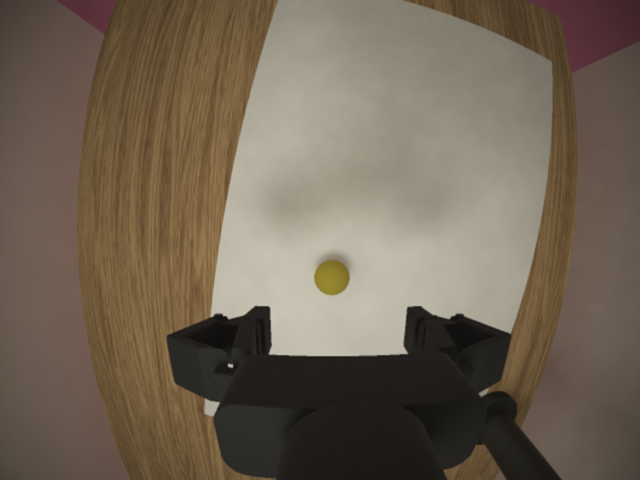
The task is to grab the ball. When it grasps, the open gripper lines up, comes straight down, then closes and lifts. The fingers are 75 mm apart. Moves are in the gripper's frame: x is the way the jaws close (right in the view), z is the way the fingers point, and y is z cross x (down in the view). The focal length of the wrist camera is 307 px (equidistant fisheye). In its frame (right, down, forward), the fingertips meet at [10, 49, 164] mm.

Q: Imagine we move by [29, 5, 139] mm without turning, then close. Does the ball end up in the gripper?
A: No.
